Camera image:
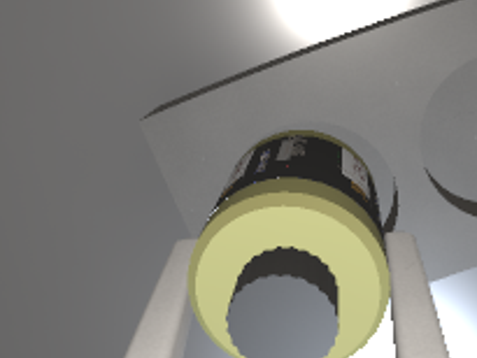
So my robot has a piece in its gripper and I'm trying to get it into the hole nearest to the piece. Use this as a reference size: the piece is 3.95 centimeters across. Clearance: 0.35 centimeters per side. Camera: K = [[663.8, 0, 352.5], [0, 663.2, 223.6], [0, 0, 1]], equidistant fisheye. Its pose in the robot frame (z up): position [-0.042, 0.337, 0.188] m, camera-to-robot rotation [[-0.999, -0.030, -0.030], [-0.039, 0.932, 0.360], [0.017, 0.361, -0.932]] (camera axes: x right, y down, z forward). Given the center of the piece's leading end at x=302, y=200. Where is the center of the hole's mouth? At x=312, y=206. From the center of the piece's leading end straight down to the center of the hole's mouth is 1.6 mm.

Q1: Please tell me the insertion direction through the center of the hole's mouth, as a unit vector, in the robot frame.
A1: [0.00, 0.00, -1.00]
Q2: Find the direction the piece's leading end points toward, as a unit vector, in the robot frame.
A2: [0.00, 0.00, -1.00]
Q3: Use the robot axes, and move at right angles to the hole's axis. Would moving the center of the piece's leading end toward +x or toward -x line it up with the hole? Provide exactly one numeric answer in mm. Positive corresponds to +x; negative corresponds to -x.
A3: -2.6
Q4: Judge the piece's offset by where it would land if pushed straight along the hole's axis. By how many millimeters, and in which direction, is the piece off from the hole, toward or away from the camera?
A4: 1.7 mm toward the camera
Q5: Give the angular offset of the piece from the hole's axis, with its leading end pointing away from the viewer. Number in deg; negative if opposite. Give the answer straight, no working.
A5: 0
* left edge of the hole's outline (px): x=227, y=194
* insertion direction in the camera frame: [-0.02, -0.36, 0.93]
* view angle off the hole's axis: 20°
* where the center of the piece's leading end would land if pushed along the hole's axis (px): x=302, y=198
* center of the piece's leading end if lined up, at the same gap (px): x=311, y=208
